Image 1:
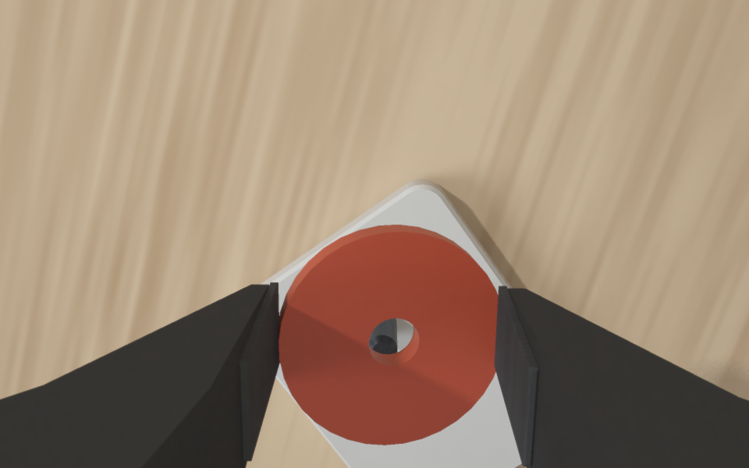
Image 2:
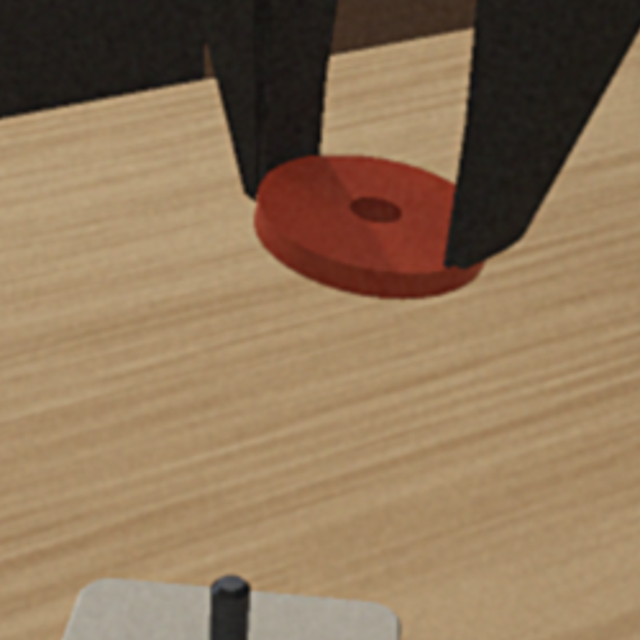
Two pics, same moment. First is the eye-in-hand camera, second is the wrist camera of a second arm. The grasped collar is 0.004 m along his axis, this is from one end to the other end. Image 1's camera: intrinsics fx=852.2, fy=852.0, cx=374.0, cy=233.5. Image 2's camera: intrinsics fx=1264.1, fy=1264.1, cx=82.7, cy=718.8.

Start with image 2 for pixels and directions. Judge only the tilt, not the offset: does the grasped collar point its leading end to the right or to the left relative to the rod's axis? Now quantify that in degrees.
8° left
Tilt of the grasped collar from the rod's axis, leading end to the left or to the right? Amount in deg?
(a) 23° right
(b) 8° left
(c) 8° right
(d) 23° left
b
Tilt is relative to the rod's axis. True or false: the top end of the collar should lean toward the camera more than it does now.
False
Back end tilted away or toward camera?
toward
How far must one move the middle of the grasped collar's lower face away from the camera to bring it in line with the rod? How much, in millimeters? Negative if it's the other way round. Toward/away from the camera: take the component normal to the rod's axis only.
-20.2
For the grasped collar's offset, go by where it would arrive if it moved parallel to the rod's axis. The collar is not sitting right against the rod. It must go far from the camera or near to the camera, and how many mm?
Near to the camera, by 20.2 mm.
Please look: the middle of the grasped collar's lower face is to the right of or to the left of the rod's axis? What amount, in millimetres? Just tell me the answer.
17.6 mm right
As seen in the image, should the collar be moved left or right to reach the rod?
Left
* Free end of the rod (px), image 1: [382, 351]
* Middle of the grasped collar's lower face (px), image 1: [389, 331]
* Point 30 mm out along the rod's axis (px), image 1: [381, 414]
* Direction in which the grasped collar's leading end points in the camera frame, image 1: [-0.16, -0.27, 0.95]
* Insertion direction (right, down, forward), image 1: [0.02, -0.28, 0.96]
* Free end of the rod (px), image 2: [231, 582]
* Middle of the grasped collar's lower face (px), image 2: [368, 237]
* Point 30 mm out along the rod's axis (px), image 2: [238, 425]
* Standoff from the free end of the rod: 52.0 mm
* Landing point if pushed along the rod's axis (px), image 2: [336, 523]
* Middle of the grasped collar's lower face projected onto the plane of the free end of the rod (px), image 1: [388, 239]
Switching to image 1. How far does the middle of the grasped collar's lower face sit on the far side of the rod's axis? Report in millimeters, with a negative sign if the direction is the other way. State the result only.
-26.7
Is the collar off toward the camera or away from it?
toward
